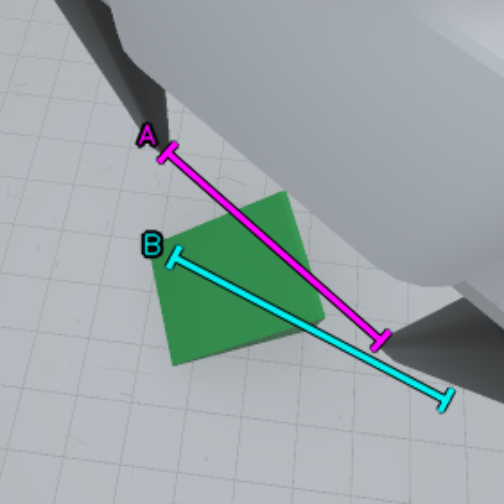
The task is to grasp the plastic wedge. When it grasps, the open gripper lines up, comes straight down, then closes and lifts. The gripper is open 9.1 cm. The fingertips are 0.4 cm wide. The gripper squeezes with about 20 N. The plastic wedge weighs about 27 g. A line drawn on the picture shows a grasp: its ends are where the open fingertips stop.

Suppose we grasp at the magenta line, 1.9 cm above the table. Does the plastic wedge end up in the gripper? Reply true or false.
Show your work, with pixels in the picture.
Open fingertips: [167, 152] and [380, 340]
Way in: clear.
The fingers overlap it by 0.9 cm from their tips.
They meet a corner or a slope.
That's too steep for friction to hold.
Answer: false
